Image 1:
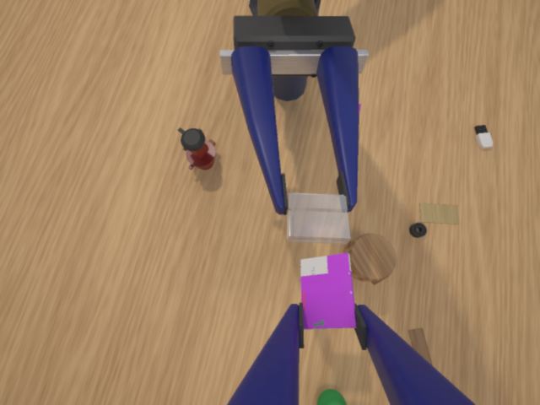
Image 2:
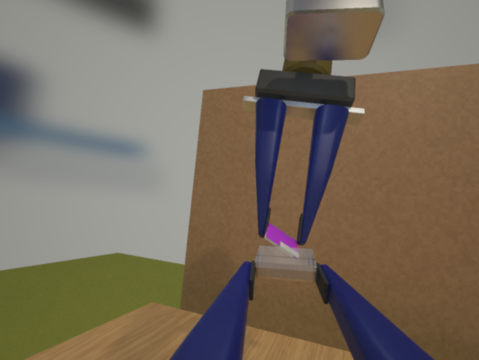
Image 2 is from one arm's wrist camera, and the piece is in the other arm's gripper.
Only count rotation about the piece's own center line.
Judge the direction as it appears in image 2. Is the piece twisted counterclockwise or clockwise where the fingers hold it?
Clockwise
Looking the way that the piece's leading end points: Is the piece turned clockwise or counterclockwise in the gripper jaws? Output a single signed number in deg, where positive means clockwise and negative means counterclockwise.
-24
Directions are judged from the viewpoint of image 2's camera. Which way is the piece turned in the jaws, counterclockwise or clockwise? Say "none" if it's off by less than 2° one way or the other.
Clockwise
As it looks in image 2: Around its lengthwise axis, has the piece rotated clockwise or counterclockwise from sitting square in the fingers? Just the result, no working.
Clockwise
